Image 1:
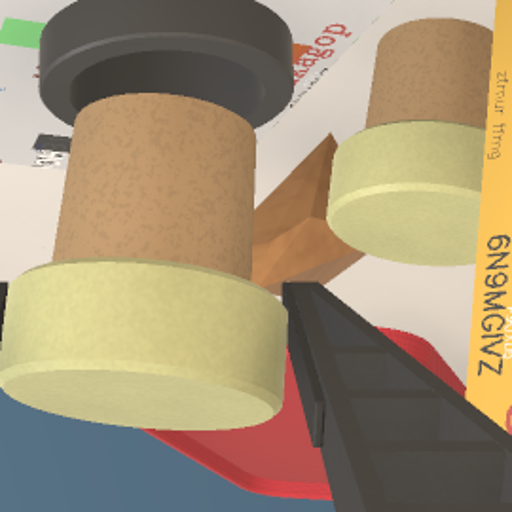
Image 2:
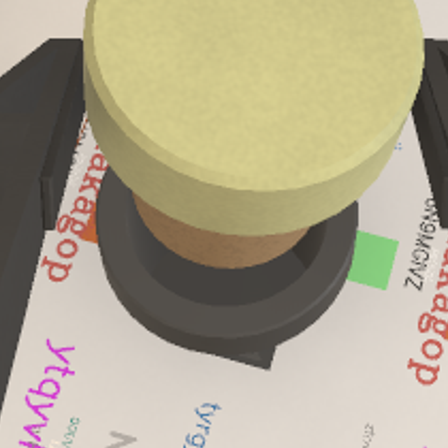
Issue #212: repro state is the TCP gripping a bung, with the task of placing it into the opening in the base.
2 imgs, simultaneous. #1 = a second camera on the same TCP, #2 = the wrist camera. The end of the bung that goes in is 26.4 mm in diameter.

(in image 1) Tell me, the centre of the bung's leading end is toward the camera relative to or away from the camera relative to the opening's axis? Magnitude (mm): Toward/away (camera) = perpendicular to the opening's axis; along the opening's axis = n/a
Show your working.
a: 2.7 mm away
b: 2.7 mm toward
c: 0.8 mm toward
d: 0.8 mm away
Image 1: leading end at (165, 133), opening at (166, 96)
Image 2: leading end at (227, 177), opening at (227, 210)
Let g be the gap along the axis, d the offset away from image 1's camera, and s the offset to the right in image 1
s ≈ -0.2 mm
In image 1 it looks 5.1 mm out along the axis: 0.9 g + 0.43 d = 5.1
In image 2 it looks 4.2 mm out along the axis: 0.4 g + 0.91 d + 0.02 s = 4.2
Solving: g = 4.4 mm, d = 2.7 mm
=> a
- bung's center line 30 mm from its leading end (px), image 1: (144, 345)
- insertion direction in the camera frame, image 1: [0.00, -0.96, 0.28]
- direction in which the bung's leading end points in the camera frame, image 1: [0.09, -0.96, 0.28]
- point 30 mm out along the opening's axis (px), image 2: (223, 102)
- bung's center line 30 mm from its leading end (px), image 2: (249, 64)
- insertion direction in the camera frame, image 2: [-0.02, 0.49, 0.87]
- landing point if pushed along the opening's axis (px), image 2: (228, 192)
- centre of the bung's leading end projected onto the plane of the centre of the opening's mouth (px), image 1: (165, 104)
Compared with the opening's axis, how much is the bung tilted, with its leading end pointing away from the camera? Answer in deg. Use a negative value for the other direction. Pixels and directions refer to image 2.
0
